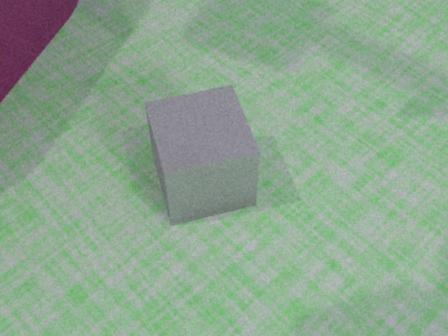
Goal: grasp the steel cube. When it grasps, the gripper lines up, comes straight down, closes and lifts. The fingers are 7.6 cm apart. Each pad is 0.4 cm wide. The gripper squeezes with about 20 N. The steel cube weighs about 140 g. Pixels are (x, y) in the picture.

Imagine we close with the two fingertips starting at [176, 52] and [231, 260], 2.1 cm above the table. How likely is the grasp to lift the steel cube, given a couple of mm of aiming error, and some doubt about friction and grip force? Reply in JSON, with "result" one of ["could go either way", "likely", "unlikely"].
{"result": "likely"}
